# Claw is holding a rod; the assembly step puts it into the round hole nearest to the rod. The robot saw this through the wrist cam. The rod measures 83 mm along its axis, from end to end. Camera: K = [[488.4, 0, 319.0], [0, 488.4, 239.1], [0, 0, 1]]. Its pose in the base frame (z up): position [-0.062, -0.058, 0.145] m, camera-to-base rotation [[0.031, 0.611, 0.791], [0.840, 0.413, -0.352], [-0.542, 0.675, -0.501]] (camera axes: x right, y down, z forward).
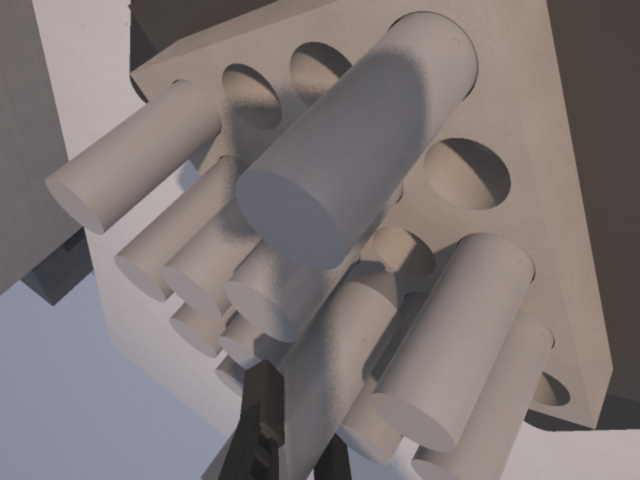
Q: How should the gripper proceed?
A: It's lined up and straight, so slide it straight in.
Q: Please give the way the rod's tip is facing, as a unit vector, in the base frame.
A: [0.00, 0.00, -1.00]
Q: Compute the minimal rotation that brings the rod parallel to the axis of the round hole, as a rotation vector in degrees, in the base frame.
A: [0, 0, 0]
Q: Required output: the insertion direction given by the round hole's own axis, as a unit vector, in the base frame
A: [0.00, 0.00, -1.00]
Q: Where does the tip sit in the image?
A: (388, 275)
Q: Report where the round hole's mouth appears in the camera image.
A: (403, 252)
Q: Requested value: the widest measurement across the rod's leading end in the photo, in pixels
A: 14 px
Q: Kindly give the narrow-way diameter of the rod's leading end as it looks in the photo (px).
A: 7 px
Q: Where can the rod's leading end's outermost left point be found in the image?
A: (383, 271)
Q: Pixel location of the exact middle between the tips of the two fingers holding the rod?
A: (298, 410)
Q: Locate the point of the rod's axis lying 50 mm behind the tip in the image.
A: (306, 399)
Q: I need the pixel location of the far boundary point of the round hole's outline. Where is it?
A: (393, 267)
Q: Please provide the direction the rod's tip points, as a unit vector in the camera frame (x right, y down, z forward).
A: [0.54, -0.68, 0.50]
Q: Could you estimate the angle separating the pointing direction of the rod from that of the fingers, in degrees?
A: 45°
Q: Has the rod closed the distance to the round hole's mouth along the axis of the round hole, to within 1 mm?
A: No
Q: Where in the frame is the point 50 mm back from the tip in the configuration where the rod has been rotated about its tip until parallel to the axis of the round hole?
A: (307, 399)
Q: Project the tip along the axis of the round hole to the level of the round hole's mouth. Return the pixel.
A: (404, 252)
